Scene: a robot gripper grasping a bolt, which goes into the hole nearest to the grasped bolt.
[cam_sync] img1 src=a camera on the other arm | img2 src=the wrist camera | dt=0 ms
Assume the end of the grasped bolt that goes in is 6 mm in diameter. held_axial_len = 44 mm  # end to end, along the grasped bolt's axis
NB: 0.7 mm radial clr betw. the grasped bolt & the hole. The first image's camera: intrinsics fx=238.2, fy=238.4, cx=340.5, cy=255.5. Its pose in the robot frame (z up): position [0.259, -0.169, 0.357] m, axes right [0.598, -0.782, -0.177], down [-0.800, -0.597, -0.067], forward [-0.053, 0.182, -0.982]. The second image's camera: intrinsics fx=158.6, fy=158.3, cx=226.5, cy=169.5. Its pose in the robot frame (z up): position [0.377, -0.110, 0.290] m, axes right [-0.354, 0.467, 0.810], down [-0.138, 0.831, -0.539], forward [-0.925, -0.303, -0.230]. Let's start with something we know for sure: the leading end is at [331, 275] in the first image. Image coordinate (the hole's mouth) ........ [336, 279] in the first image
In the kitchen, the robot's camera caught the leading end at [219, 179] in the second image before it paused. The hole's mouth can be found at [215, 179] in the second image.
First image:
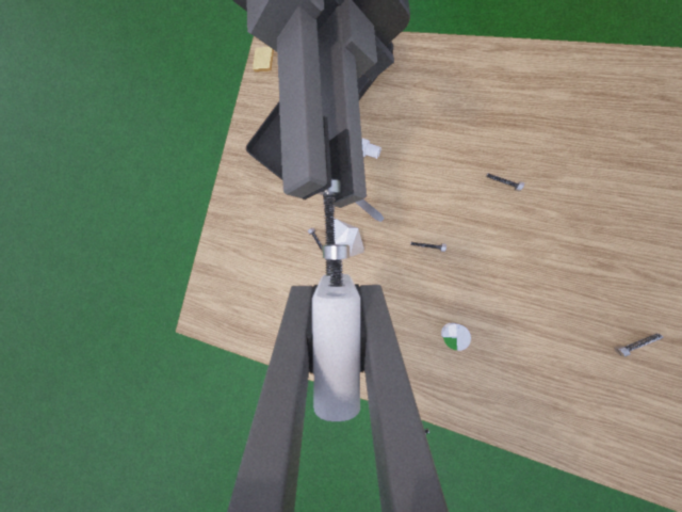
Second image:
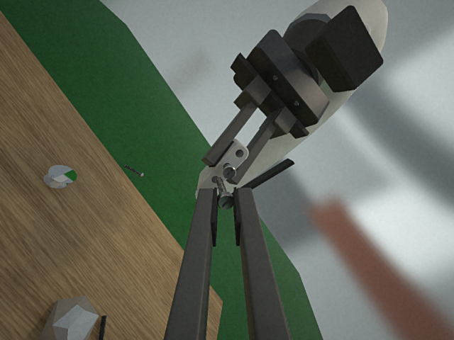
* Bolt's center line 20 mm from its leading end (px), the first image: [330, 233]
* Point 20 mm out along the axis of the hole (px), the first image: [336, 238]
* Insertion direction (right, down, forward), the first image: [0.01, 1.00, 0.06]
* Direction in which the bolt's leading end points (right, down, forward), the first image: [0.03, 0.99, 0.12]
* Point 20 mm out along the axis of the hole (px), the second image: [215, 188]
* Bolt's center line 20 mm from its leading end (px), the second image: [221, 188]
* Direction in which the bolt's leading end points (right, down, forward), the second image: [-0.15, -0.29, 0.95]
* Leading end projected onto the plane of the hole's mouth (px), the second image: [219, 179]
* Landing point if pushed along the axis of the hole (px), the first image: [331, 280]
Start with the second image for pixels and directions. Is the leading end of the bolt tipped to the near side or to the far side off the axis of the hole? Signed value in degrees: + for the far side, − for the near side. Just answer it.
1.3
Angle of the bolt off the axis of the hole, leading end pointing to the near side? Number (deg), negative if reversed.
-1.3
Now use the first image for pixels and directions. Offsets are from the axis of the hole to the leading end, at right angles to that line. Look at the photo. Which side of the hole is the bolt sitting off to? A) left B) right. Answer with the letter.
A
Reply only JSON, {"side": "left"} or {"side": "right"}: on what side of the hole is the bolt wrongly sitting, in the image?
{"side": "left"}
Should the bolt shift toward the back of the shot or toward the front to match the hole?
Toward the back
